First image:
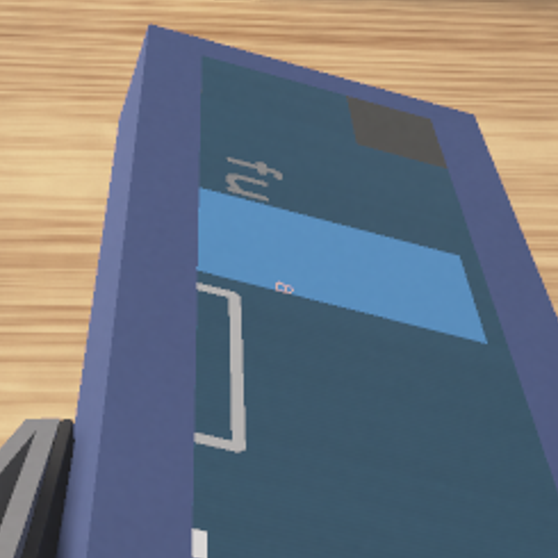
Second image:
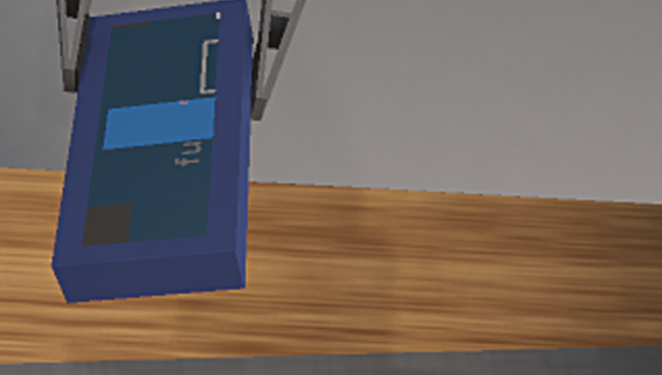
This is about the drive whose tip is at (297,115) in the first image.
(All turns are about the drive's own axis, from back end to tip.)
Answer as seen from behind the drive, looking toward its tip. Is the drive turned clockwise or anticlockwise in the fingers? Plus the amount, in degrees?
18° clockwise

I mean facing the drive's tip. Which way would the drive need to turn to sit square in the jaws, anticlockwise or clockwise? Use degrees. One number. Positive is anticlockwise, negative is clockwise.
-18
